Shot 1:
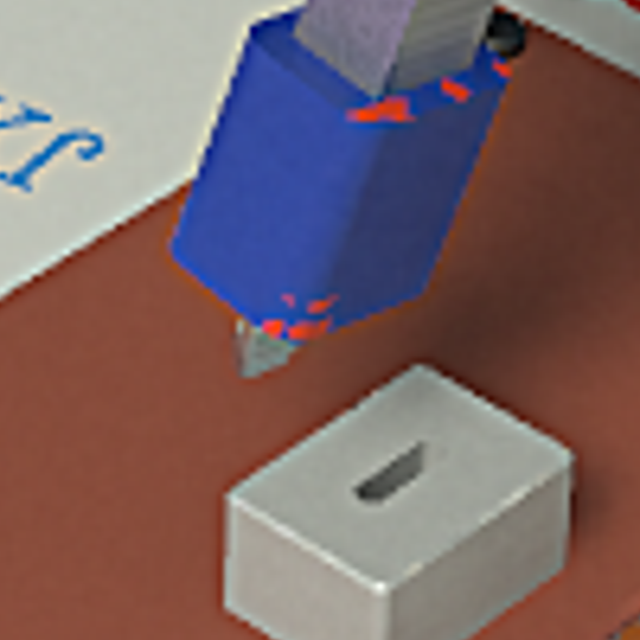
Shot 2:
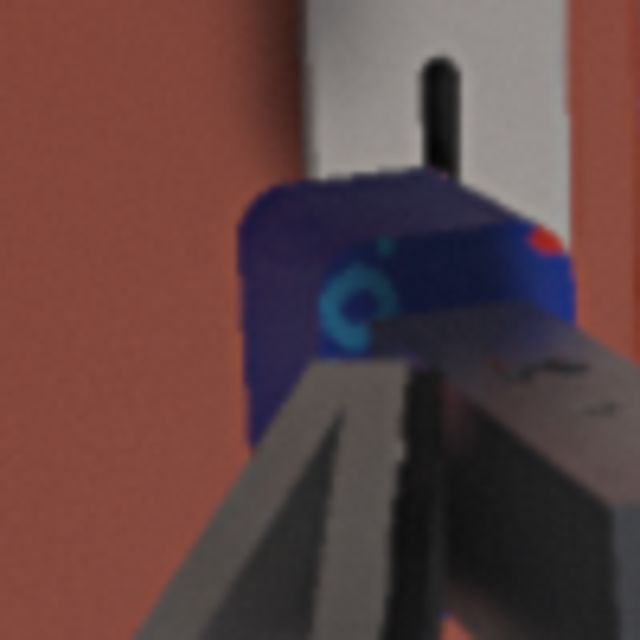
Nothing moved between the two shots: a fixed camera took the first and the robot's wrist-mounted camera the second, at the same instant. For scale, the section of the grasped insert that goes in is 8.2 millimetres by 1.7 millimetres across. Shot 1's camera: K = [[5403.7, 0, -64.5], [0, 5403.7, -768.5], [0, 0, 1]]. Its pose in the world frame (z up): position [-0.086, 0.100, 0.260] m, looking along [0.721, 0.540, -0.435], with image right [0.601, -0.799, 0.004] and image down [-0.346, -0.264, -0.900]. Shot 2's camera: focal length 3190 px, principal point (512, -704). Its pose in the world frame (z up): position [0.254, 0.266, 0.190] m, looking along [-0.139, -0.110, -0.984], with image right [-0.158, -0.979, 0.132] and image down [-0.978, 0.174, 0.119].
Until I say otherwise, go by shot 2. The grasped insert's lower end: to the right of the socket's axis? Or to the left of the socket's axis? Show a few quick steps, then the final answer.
Tip at (320, 314), socket at (440, 128)
Gap along the axis ≈ 8.6 mm
Pushed straight in, it lands at (310, 250)
Its miss has a component of 154.6 px left
Scale that way ≈ 17.28 px/mm
Offset = 154.6 / 17.28 = 8.9 mm
Final answer: Left

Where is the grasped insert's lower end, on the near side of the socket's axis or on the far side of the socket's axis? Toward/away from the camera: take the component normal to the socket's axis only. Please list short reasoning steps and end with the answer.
Shot 2: tip at (320, 314), socket at (440, 128)
Shot 1: tip at (259, 367), socket at (401, 471)
Let g be the gap along the axis, d the offset away from shot 2's camera, and s the offset to the right in shot 2
s ≈ -8.9 mm
In shot 2 it looks 7.6 mm out along the axis: 0.38 g + 0.92 d + 0.06 s = 7.6
In shot 1 it looks 6.5 mm out along the axis: 0.78 g - 0.55 d - 0.29 s = 6.5
Solving: g = 8.7 mm, d = 5.2 mm
Final answer: Far side

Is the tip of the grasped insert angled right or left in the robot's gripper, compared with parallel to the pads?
Left

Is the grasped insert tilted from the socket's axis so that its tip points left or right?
Left

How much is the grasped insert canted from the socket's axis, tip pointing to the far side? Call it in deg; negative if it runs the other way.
11
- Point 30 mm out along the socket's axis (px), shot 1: (419, 123)
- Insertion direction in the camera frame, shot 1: [0.00, 0.90, 0.43]
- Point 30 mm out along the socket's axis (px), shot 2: (508, 358)
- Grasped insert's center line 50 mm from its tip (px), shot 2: (611, 545)
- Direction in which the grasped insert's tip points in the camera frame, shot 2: [-0.29, 0.12, 0.95]
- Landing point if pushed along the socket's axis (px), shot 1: (256, 464)

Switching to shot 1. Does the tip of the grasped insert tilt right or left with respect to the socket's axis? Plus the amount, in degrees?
Left, 16°

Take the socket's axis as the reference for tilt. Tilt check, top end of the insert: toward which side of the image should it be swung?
Left
